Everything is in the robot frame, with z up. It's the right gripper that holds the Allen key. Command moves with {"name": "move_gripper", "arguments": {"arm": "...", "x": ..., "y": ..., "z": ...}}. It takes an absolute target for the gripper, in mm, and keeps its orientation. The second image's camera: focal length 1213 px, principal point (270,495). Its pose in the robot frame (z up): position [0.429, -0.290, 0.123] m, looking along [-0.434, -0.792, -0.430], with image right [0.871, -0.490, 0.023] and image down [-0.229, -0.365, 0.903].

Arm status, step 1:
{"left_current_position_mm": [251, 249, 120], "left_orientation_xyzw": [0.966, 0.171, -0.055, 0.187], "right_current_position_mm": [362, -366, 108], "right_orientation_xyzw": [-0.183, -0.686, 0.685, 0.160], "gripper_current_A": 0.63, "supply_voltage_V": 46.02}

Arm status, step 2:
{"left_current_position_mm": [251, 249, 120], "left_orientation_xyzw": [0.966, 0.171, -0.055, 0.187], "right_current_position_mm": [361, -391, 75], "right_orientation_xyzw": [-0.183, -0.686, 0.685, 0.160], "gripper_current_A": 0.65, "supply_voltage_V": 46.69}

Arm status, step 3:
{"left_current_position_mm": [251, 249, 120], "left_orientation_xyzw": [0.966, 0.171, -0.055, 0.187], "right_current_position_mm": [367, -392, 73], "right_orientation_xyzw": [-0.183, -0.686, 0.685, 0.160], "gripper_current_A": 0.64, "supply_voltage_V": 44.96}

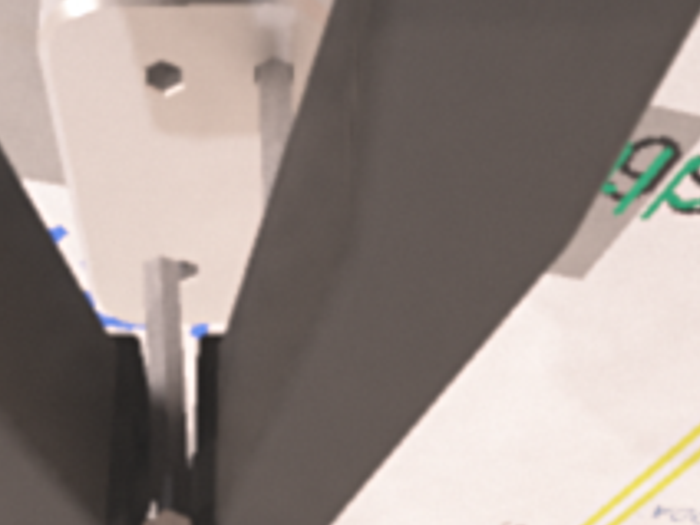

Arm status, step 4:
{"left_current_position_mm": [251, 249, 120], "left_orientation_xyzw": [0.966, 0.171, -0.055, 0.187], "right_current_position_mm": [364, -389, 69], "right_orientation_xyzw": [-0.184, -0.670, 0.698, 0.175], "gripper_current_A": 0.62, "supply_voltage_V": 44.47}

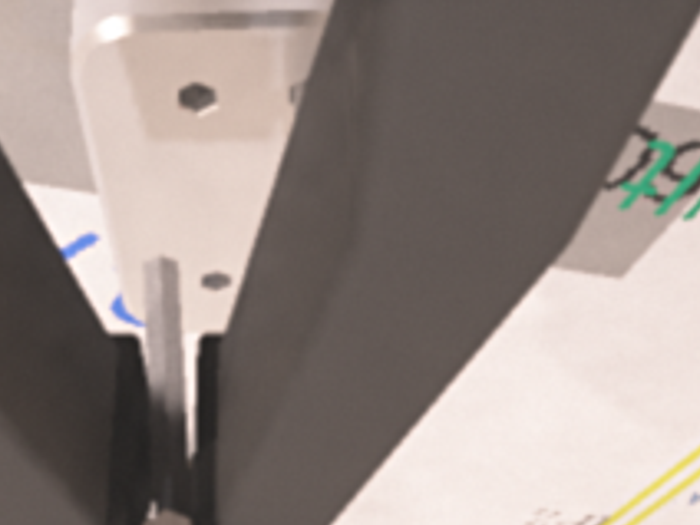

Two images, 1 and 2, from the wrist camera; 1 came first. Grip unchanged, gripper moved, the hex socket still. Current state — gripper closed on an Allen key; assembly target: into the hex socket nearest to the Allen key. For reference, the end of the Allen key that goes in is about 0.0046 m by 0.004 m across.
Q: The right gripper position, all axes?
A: [364, -389, 69]
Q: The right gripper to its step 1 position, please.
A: {"name": "move_gripper", "arguments": {"arm": "right", "x": 362, "y": -366, "z": 108}}
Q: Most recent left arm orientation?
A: [0.966, 0.171, -0.055, 0.187]
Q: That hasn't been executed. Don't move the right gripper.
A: {"name": "move_gripper", "arguments": {"arm": "right", "x": 364, "y": -389, "z": 69}}
